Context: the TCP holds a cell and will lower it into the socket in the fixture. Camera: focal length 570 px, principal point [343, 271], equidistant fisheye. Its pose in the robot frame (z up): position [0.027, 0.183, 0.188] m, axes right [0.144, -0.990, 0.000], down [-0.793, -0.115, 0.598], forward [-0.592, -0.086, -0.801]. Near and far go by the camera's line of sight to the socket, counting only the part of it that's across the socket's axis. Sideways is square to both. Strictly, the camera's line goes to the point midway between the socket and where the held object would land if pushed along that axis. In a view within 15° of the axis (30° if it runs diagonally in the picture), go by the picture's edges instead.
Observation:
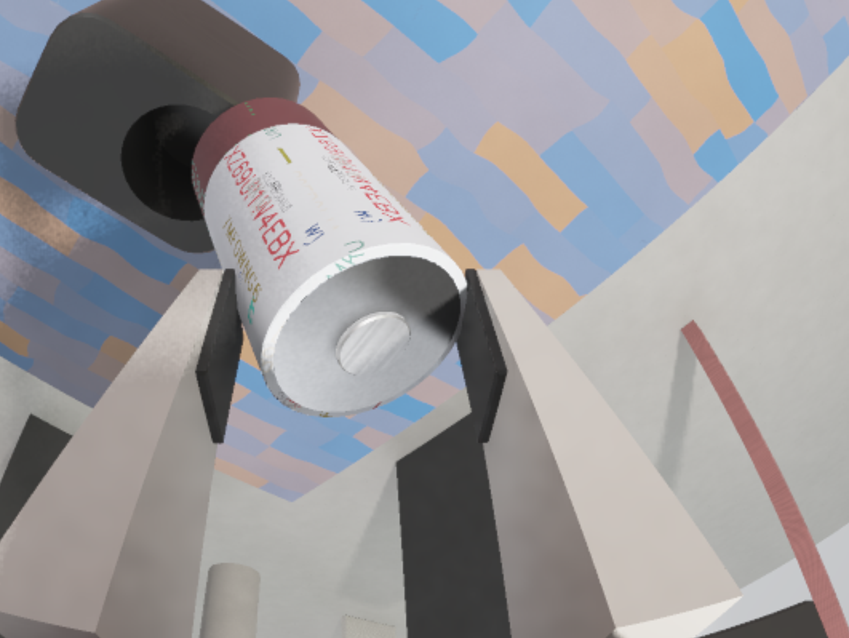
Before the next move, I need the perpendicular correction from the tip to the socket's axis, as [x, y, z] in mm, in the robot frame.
[-8.4, 22.0, 0.0]
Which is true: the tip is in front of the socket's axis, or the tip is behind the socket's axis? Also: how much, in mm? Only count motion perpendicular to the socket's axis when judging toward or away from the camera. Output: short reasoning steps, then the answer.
Tip at [262, 165], socket at [181, 165]
Gap along the axis ≈ 11.9 mm
Pushed straight in, it lands at [268, 144]
Its miss has a component of 52.9 px toward the viewer
Scale that way ≈ 3.55 px/mm
Offset = 52.9 / 3.55 = 14.9 mm
Answer: 14.9 mm in front
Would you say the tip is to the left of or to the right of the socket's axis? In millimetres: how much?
18.2 mm right
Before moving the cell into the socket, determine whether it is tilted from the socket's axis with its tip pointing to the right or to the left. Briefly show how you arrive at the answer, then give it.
Tip at [262, 165]
50 mm back along its center line: [344, 296]
If it were straight, that would be at [225, 308]
The difference has a component of 104.2 px to the right
At about 6.26 px/mm, that's 104.2 / 6.26 = 16.6 mm
Its rear end leans asin(16.6 / 50) = 19° that way, so its tip points to the left
Answer: left
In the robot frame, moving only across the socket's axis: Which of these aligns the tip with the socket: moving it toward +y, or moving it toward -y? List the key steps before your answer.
Move to the right ≈ -18.2 mm, along [-0.32, -0.95, 0.00]
Move away from the viewer ≈ 14.9 mm, along [-0.95, 0.32, 0.00]
y: -18.2 × -0.95 + 14.9 × 0.32 = 22.1 mm
Answer: +y
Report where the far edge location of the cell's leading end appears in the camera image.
[239, 226]
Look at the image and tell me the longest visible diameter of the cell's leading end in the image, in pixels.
144
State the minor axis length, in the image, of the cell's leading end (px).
125
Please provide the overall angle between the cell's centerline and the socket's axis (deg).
22
